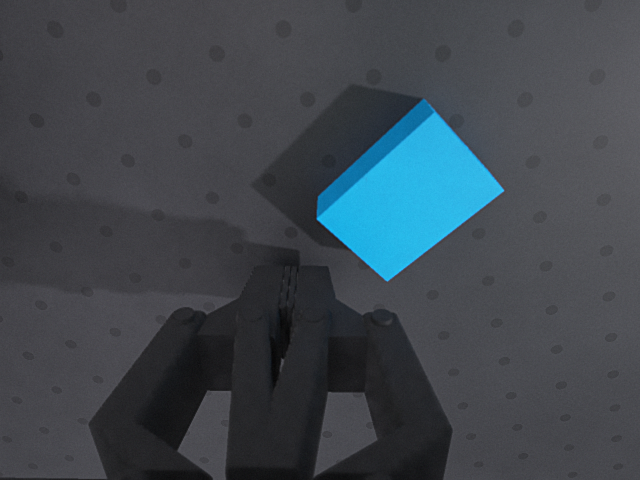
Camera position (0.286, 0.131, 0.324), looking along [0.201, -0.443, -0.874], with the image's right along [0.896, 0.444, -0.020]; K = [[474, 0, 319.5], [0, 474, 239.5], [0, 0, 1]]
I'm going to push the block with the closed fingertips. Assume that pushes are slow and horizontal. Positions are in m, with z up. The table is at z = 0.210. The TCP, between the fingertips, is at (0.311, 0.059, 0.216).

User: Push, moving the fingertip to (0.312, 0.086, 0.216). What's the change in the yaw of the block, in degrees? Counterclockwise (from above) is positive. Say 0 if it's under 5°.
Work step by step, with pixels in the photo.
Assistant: The push goes from (292, 291) to (339, 212).
In the photo, it goes mostly up.
The center of mass is at (404, 193).
The push's line passes left of the center of mass.
Pushing up, left of the center of mass, turns it clockwise.
Answer: -17
